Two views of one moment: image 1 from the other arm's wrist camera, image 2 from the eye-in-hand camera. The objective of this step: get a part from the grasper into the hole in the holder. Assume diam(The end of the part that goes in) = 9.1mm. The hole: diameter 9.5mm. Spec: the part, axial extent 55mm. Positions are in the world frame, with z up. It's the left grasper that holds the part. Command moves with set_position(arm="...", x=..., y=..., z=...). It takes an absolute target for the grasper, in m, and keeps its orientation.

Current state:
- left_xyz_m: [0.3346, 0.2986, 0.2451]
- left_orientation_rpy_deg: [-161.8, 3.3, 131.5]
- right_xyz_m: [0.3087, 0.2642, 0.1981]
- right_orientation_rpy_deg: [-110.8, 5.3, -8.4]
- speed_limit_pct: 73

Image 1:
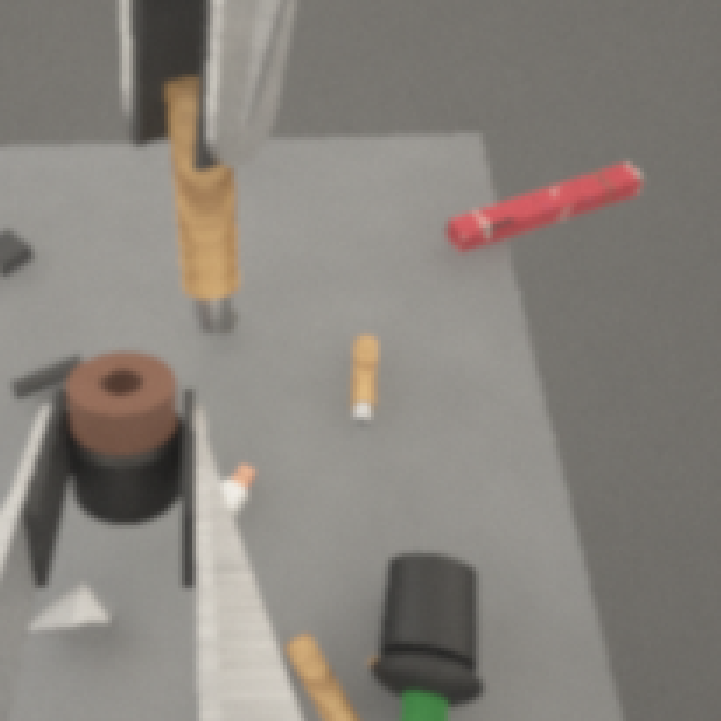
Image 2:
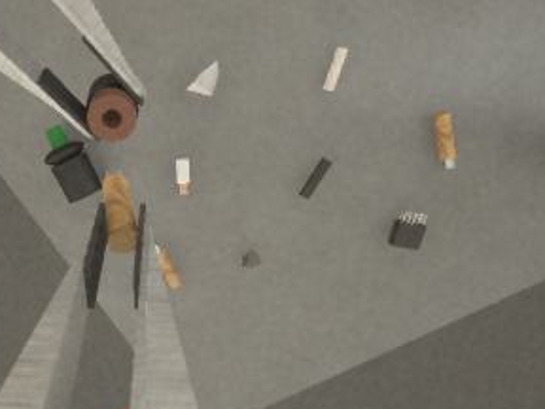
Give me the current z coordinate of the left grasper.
0.2451
